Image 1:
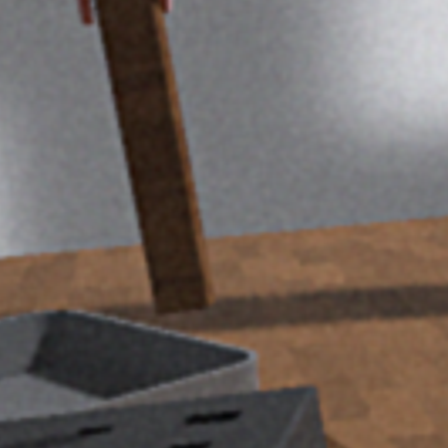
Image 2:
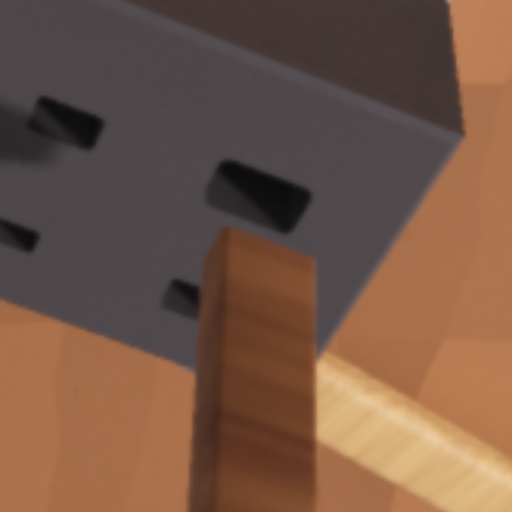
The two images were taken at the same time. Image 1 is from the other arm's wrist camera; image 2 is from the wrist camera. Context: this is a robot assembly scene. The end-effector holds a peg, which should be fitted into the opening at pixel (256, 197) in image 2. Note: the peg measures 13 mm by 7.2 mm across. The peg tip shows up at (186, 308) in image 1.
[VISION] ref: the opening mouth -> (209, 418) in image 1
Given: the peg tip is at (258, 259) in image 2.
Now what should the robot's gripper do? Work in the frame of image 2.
Move the peg 7.3 mm away from the camera. Then slide it straight in.

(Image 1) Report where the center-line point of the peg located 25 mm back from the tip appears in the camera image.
(165, 199)

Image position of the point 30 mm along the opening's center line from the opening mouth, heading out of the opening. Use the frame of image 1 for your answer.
(185, 289)

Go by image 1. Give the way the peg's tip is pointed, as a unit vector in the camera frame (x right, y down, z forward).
[0.20, 0.94, 0.29]

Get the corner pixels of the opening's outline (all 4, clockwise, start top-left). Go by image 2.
(223, 156), (316, 192), (289, 237), (197, 202)

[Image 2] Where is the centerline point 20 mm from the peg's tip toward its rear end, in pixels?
(255, 359)

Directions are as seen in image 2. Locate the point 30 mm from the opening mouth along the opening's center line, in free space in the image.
(253, 331)

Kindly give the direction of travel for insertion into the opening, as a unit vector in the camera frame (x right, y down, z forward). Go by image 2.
[0.10, -0.69, 0.72]

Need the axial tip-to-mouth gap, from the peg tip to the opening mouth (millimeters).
24.5

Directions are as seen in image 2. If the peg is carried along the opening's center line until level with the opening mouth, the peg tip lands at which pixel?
(260, 152)

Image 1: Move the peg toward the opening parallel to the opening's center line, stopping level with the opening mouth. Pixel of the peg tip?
(205, 410)
